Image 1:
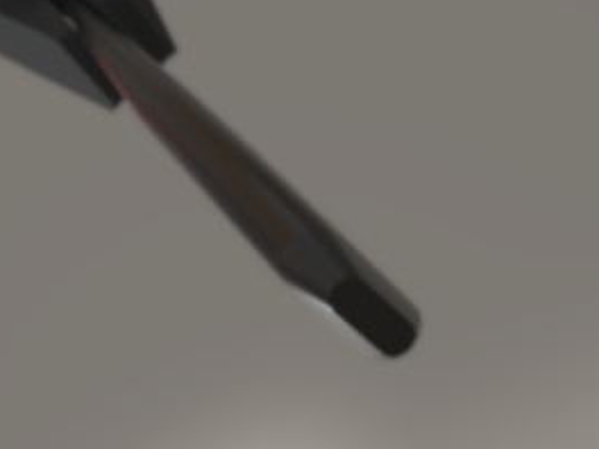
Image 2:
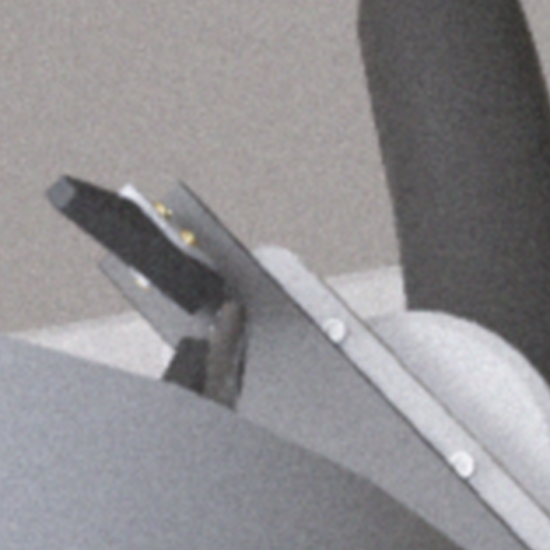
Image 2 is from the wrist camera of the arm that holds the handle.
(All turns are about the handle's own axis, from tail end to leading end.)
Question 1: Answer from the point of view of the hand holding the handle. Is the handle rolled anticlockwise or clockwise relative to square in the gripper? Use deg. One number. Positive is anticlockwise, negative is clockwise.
-7

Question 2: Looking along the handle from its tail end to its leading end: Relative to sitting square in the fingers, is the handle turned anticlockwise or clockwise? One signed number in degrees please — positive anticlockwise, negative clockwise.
-7

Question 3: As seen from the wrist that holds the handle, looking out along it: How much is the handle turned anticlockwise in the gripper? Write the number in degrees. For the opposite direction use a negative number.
-7

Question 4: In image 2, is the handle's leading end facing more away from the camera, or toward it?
away
